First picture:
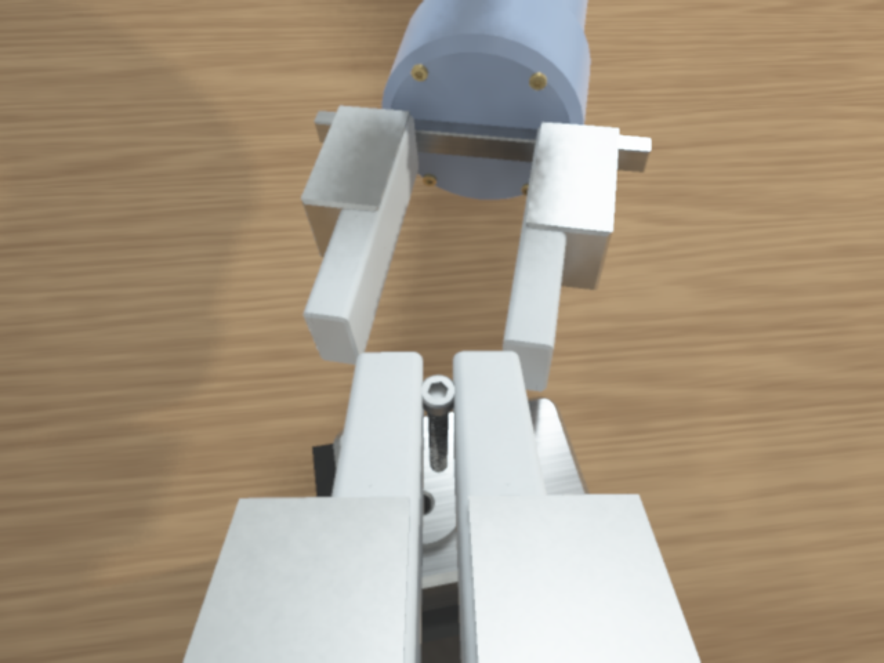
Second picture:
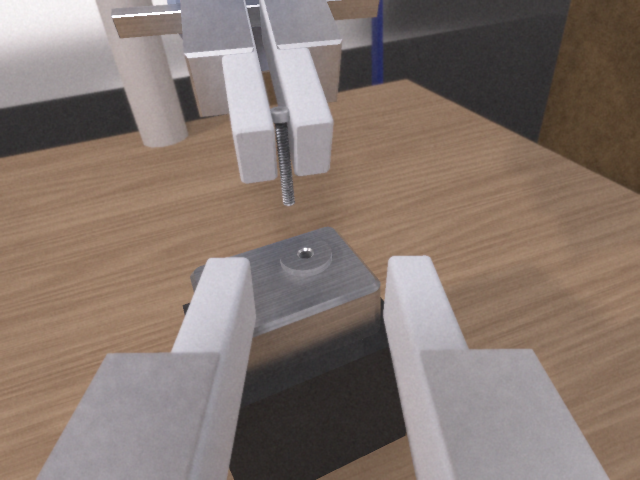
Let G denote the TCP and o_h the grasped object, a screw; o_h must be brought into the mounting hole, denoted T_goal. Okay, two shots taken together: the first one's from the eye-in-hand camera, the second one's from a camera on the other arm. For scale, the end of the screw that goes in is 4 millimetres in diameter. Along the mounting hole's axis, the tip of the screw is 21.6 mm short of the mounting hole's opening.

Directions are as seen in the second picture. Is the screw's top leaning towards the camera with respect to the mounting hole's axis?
No
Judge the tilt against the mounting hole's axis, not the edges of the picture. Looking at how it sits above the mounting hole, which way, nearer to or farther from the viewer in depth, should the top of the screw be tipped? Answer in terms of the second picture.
Toward the viewer
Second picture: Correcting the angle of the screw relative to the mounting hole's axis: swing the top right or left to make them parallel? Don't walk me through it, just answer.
Left
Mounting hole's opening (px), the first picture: [421, 502]
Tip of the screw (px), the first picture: [438, 464]
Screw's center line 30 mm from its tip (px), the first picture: [438, 393]
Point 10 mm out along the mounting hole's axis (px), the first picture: [422, 485]
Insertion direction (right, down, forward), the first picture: [-0.04, 0.60, 0.80]
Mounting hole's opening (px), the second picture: [305, 253]
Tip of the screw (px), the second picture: [289, 203]
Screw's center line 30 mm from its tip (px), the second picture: [279, 112]
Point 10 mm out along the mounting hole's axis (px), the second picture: [302, 230]
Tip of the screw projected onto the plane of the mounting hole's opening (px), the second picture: [296, 254]
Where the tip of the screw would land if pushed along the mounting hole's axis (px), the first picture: [435, 504]
